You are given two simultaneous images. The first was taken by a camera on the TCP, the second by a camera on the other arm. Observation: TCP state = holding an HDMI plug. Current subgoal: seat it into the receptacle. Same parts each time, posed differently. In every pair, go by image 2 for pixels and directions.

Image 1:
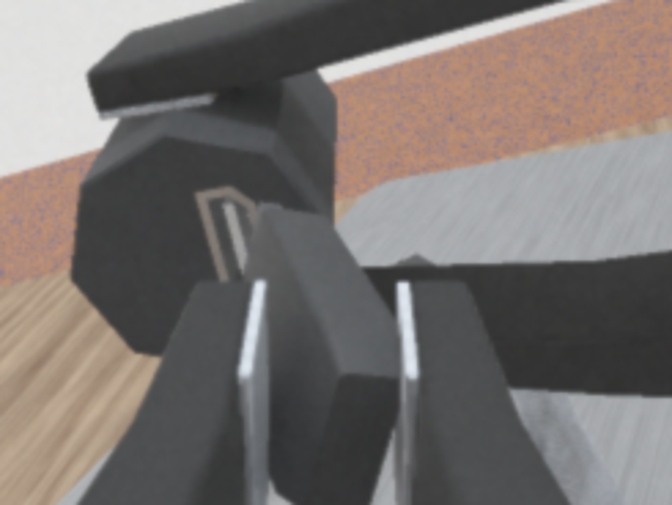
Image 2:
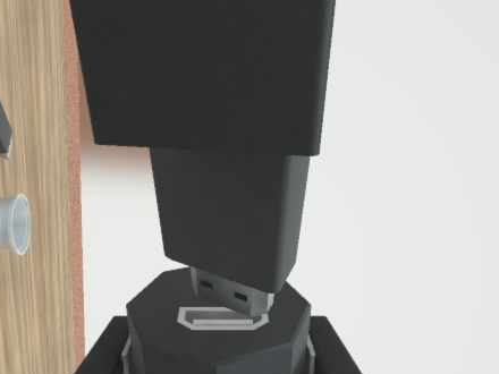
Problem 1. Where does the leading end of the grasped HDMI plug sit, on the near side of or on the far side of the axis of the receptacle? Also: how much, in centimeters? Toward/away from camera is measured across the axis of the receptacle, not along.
0.44 cm to the near side
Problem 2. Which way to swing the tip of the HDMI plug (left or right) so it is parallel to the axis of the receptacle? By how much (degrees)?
0.5 degrees left
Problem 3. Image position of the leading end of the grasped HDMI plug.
x=229, y=299
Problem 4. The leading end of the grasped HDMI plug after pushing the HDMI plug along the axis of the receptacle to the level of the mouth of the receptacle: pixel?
x=229, y=332
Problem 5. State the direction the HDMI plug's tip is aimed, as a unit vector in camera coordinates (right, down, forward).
[0.01, 0.72, 0.70]

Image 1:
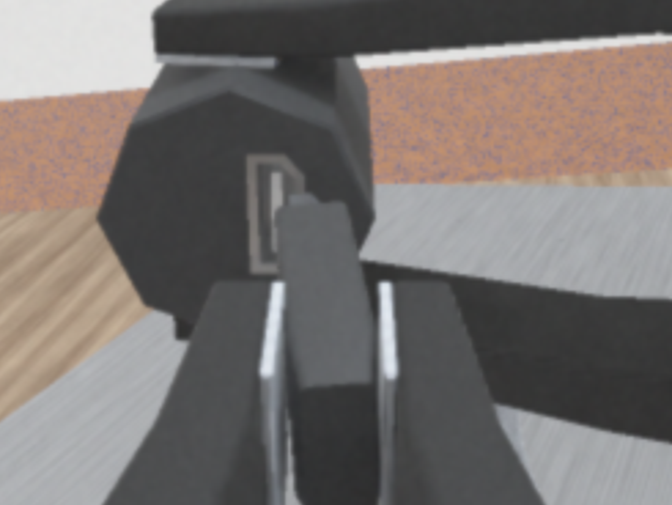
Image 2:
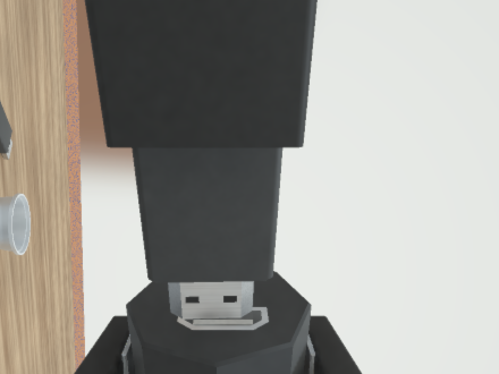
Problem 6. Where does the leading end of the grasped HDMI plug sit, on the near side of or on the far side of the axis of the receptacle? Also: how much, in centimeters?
0.43 cm to the near side
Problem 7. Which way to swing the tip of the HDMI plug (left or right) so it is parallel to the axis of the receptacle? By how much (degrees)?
0.0 degrees
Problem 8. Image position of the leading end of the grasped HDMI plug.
x=211, y=310
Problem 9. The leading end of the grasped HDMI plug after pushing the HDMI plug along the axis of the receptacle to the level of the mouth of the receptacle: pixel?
x=212, y=332
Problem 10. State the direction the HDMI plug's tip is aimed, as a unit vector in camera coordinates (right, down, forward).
[0.00, 0.82, 0.57]

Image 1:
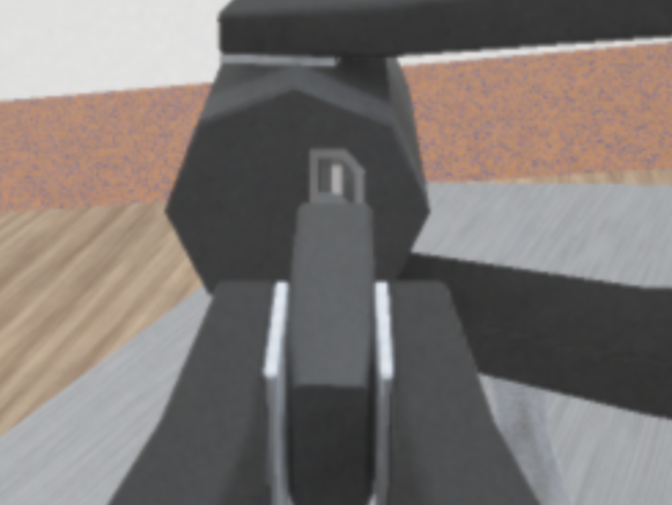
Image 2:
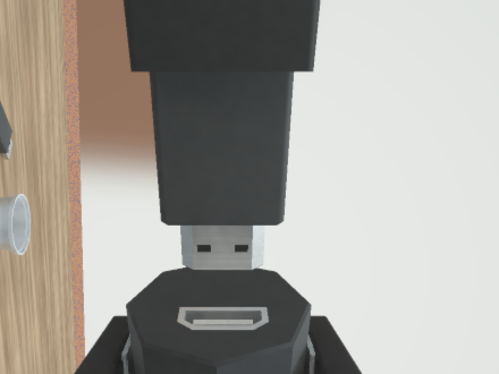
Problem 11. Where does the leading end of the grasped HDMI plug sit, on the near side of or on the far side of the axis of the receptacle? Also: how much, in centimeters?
0.00 cm
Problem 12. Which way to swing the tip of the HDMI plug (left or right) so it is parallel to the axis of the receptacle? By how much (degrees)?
0.0 degrees
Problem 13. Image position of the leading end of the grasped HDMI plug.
x=222, y=264
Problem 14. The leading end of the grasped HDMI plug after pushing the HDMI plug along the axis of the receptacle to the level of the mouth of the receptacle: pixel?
x=223, y=318
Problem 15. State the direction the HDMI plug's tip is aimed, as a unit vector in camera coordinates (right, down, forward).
[0.00, 0.87, 0.48]

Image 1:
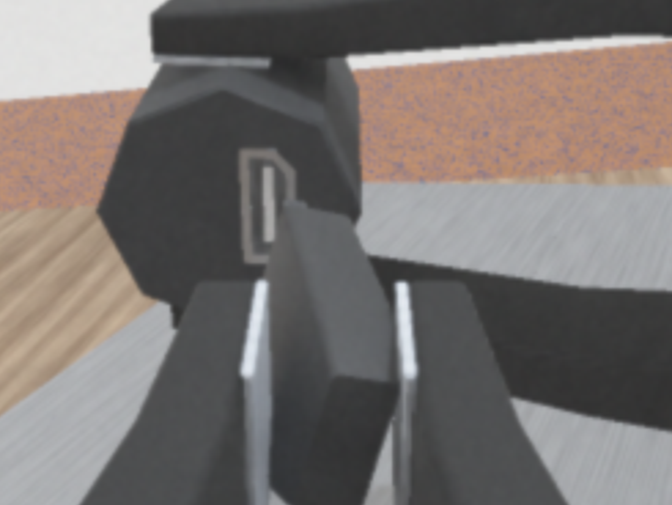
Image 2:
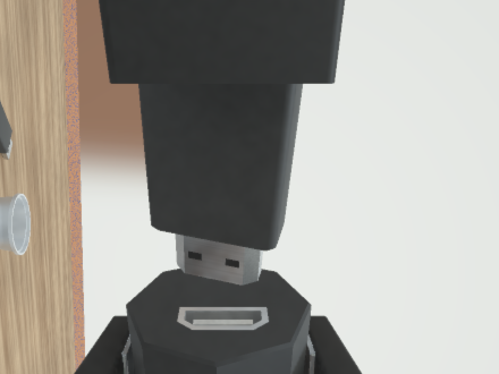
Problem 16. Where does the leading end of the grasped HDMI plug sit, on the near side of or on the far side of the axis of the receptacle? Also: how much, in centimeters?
0.33 cm to the near side
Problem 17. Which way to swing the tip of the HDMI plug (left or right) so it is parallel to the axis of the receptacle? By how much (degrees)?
1.7 degrees right
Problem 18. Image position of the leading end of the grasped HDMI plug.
x=217, y=272
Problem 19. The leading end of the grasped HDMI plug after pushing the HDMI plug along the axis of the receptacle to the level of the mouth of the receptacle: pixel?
x=217, y=328
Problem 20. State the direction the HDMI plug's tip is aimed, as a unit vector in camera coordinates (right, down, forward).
[-0.03, 0.78, 0.63]

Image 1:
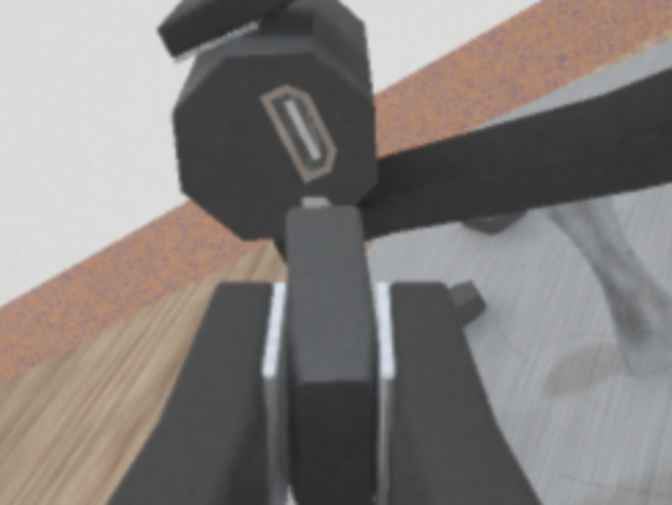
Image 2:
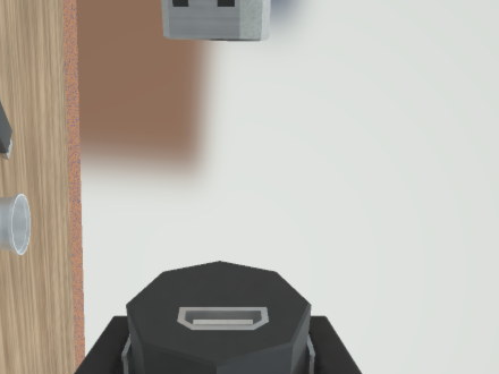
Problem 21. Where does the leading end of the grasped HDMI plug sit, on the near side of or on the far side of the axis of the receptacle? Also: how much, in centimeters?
0.34 cm to the near side
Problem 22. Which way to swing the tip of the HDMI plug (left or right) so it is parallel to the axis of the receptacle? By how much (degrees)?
0.1 degrees left
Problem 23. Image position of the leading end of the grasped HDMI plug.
x=211, y=39
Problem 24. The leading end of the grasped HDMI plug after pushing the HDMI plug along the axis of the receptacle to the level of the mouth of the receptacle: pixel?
x=216, y=329
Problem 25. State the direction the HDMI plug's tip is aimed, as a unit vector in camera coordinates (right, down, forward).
[0.00, 0.85, 0.52]

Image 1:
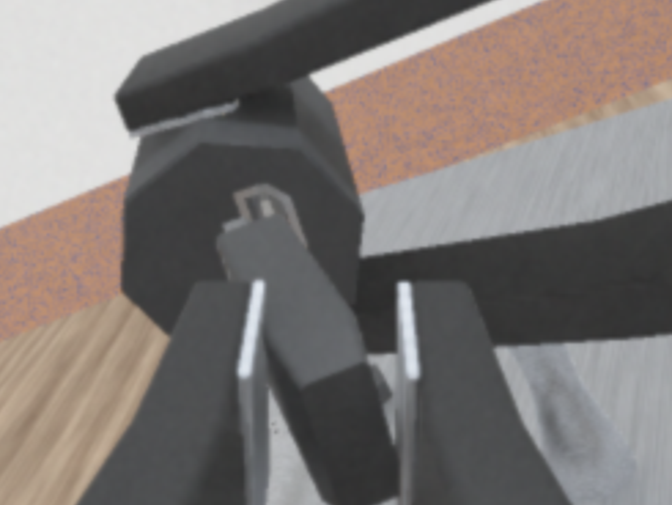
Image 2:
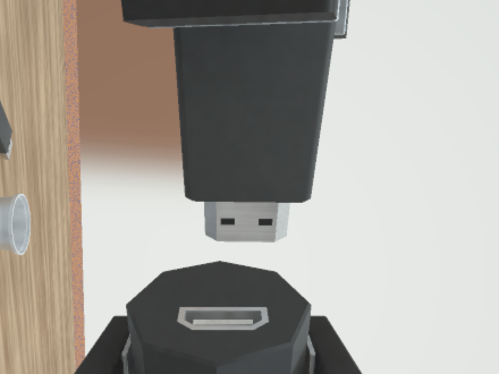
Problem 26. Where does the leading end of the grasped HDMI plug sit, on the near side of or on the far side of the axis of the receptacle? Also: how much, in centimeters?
0.22 cm to the far side
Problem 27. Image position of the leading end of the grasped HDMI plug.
x=245, y=235
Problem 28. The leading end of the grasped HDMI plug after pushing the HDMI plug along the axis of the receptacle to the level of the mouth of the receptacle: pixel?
x=243, y=312
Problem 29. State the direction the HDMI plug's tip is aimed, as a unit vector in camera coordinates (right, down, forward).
[0.00, 0.76, 0.65]
